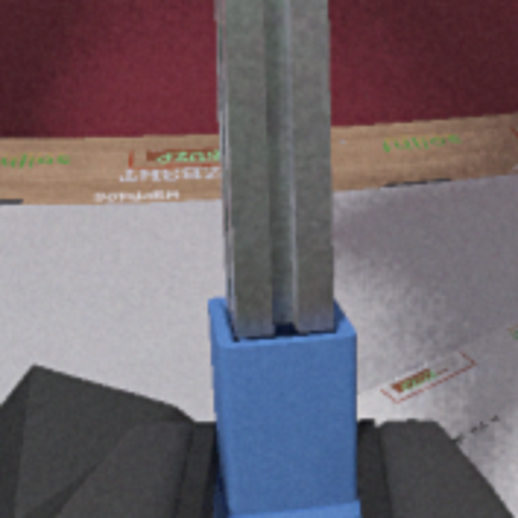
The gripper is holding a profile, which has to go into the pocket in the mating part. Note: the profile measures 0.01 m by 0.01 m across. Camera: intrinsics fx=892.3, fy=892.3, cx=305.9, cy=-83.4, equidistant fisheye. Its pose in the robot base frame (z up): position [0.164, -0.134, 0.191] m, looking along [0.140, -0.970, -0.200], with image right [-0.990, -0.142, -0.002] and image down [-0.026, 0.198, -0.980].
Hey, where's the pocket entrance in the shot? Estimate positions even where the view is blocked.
[278, 316]
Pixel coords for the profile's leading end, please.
[277, 315]
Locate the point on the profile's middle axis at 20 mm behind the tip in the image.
[272, 135]
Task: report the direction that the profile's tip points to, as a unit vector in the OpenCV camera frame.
[0.02, 1.00, -0.04]
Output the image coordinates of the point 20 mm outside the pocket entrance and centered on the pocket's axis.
[273, 137]
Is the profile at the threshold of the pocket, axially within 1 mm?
Yes
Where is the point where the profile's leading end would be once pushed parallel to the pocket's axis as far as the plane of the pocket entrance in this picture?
[277, 316]
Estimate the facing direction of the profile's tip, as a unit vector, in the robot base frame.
[-0.05, 0.24, -0.97]
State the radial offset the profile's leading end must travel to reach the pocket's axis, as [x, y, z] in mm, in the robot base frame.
[-0.1, 0.0, 0.0]
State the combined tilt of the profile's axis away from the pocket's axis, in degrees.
0
